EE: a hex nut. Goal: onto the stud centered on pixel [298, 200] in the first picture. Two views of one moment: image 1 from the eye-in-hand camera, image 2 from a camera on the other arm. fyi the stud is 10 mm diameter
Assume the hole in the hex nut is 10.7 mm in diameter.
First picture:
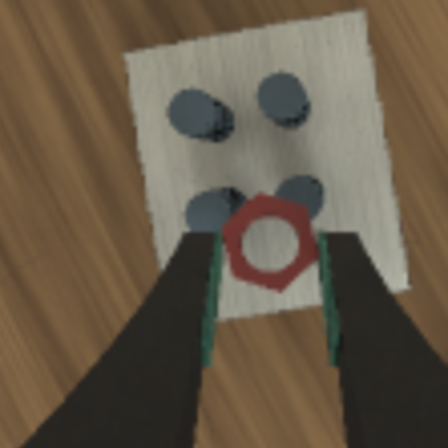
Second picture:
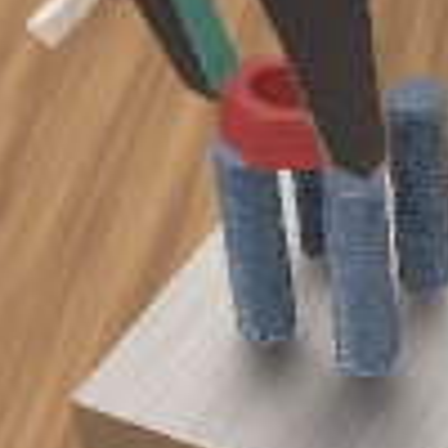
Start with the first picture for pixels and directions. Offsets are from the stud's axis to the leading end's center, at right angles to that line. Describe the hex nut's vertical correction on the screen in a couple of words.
Move it up

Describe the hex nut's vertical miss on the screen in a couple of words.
Too far down

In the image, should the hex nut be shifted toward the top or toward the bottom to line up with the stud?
Toward the top

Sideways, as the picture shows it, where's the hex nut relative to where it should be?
Too far left

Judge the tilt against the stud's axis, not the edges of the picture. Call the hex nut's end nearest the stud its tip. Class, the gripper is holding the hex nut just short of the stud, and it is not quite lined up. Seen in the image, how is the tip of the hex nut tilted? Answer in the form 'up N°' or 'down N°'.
down 8°

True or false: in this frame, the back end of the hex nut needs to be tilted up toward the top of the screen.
False
